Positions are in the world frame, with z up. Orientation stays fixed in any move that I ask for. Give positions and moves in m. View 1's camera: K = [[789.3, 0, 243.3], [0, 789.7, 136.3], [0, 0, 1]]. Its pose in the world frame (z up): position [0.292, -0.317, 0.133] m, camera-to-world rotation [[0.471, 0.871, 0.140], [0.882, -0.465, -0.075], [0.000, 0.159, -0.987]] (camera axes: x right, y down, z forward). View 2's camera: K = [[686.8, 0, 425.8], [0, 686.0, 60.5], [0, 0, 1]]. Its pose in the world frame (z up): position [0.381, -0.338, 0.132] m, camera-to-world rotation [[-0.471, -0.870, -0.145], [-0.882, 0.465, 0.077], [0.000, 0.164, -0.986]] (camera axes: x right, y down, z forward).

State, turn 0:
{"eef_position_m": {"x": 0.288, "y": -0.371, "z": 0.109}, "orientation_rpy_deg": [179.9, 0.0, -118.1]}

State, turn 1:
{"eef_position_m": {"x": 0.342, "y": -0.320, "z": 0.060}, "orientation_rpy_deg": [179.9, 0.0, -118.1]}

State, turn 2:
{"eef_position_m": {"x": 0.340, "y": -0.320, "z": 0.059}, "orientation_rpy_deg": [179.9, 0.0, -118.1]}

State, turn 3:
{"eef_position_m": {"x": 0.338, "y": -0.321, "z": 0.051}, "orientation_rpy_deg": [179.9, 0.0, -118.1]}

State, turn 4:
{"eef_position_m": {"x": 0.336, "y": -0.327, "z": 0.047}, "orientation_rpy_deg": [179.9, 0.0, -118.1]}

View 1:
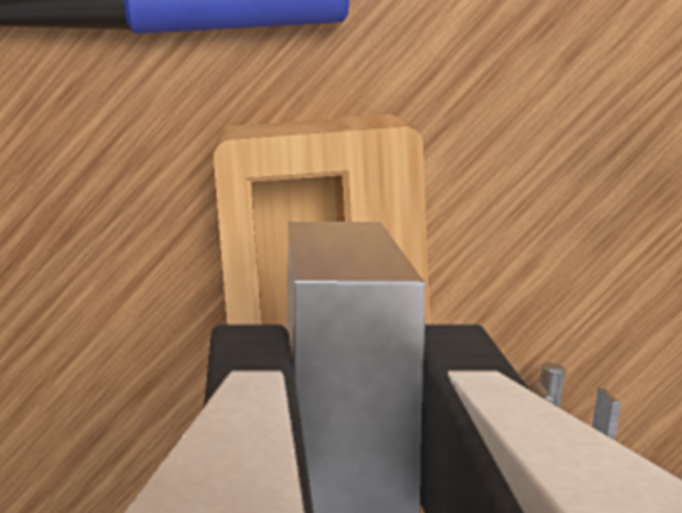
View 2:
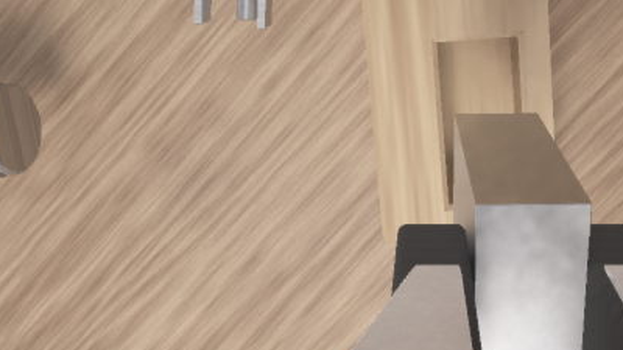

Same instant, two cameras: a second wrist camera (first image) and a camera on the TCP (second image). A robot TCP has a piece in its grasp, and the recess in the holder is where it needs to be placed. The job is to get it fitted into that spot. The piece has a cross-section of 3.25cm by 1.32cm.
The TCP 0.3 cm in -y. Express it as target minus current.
{"x": 0.000, "y": -0.003, "z": 0.000}
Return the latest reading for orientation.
[179.9, 0.0, -118.1]
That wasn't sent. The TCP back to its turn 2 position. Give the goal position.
{"x": 0.340, "y": -0.320, "z": 0.059}
